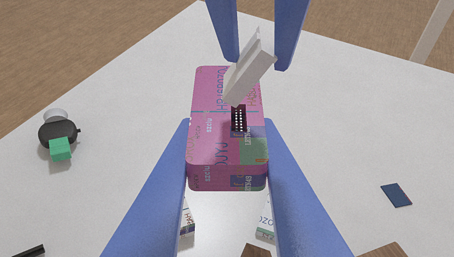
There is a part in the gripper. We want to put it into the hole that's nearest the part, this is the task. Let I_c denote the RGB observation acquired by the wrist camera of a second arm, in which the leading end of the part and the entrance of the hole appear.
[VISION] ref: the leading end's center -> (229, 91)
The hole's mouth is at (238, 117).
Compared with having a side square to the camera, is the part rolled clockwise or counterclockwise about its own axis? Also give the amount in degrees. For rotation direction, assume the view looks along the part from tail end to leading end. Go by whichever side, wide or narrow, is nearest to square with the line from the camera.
19 degrees counterclockwise

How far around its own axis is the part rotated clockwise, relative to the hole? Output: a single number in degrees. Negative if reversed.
2

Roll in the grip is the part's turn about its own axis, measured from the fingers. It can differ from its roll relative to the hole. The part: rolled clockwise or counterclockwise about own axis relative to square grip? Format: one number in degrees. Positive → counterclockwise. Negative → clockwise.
29

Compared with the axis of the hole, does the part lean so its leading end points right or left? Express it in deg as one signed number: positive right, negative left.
-33

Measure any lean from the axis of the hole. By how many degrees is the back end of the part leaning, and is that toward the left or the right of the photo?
33°, toward the right.

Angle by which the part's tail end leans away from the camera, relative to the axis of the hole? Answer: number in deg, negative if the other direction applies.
2
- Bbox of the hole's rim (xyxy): [230, 104, 247, 132]
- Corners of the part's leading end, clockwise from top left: (223, 75), (235, 82), (235, 108), (221, 100)
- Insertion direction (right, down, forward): [0.00, 0.75, 0.66]

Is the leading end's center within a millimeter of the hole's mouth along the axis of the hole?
No
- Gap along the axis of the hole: 15 mm
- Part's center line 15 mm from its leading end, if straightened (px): (229, 59)
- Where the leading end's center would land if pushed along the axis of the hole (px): (229, 118)
